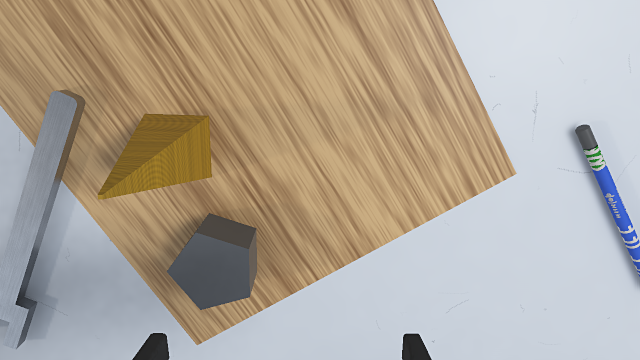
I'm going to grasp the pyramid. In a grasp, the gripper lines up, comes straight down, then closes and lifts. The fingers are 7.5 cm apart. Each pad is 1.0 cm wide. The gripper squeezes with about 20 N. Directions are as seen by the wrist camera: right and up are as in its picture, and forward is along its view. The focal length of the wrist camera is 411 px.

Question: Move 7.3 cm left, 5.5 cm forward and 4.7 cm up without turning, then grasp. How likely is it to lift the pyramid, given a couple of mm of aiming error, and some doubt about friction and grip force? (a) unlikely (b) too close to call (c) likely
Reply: c

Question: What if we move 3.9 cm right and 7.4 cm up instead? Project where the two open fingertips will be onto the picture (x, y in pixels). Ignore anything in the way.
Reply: (290, 115) and (524, 116)

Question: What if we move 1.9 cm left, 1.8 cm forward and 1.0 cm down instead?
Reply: (134, 355) and (341, 355)

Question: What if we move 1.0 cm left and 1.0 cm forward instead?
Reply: (151, 334) and (369, 334)

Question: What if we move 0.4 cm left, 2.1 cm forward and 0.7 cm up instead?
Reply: (179, 303) and (381, 303)

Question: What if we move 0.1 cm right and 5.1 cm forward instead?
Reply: (213, 300) and (381, 300)
